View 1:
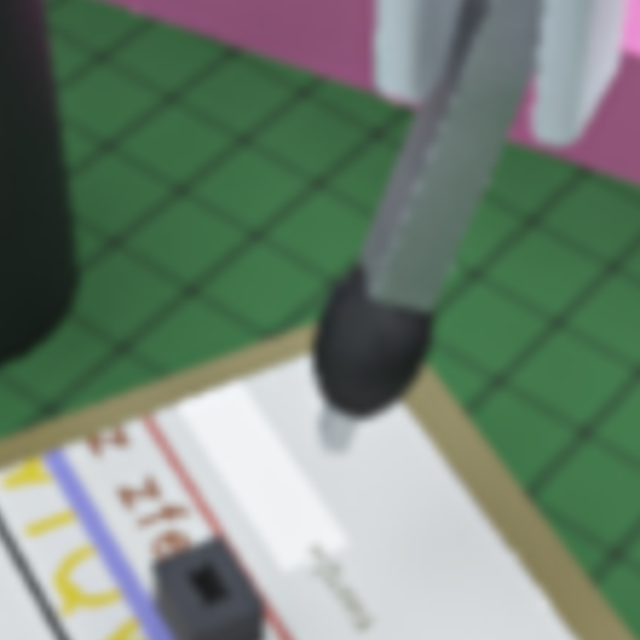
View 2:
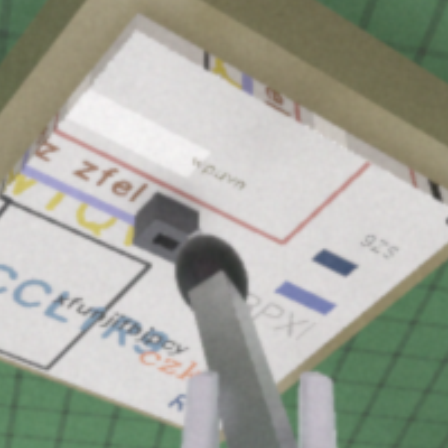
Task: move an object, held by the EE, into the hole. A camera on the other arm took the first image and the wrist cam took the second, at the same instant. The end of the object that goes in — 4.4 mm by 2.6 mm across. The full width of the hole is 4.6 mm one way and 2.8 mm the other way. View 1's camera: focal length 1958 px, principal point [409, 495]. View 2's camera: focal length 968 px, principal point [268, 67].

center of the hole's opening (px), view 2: [165, 242]
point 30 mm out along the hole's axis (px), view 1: [203, 384]
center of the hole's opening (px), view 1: [207, 583]

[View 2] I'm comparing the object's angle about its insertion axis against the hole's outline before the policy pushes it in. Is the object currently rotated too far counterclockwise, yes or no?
No.

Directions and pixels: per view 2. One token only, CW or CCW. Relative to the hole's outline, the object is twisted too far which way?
CW
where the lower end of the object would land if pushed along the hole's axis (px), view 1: [325, 514]
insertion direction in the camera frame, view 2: [-0.05, -0.60, 0.80]
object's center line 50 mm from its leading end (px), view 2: [259, 433]
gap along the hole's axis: 11.6 mm

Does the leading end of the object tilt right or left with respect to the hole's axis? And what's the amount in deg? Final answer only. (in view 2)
left, 8°

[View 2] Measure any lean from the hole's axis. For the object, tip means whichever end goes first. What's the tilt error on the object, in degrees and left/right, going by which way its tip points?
8° left
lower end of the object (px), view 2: [200, 239]

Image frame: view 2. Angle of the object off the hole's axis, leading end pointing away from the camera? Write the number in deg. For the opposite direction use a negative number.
20

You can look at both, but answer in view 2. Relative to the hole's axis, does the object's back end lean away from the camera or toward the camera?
toward

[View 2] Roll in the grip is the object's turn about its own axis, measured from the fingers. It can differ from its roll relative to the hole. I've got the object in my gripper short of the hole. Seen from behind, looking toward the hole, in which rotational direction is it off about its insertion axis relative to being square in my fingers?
Counter-clockwise

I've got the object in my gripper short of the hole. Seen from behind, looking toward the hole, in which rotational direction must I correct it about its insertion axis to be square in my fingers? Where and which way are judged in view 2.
Clockwise
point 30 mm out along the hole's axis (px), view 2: [158, 382]

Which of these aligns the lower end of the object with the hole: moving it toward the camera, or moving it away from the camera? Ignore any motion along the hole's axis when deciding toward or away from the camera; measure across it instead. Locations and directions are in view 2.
away
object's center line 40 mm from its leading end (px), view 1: [477, 86]
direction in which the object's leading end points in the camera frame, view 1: [-0.34, 0.75, 0.57]
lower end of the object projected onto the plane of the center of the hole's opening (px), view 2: [200, 190]
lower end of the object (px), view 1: [329, 442]
